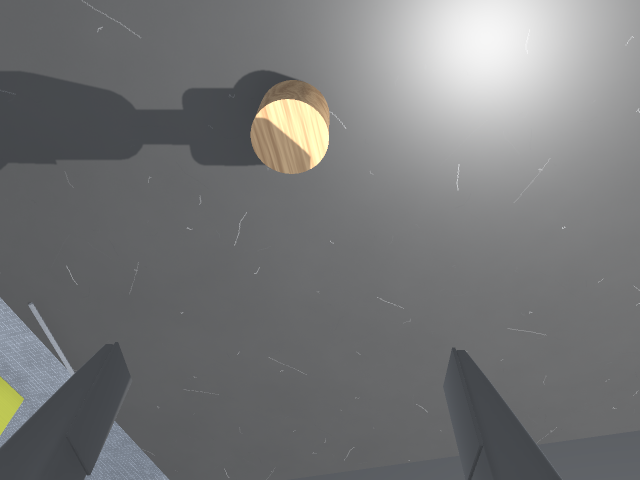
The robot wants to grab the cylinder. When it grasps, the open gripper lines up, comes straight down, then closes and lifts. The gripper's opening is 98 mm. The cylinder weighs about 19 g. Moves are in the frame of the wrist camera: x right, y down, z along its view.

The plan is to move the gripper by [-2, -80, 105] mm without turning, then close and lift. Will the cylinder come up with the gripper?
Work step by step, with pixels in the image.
Open fingertips: [205, 161] and [388, 162]
Their height above the table: 7 mm
Way in: clear.
The fingers overlap it by 24 mm from their tips.
They only catch its edge, so the first finger pushes it aside.
Answer: No
